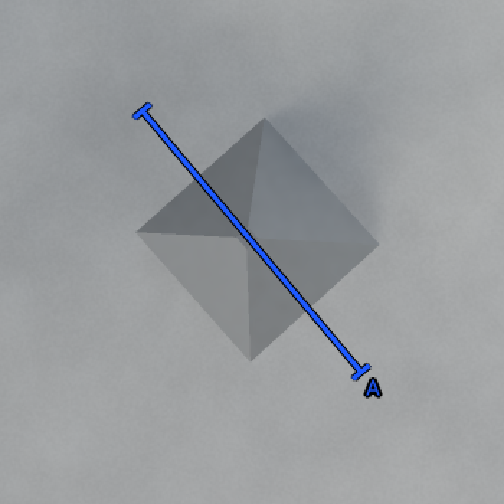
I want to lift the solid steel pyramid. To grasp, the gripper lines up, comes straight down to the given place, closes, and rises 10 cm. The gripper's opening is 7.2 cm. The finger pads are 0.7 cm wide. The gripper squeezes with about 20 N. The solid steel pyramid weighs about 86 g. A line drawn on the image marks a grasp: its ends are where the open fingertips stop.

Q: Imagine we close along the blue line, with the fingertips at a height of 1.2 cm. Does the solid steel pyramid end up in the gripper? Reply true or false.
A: false
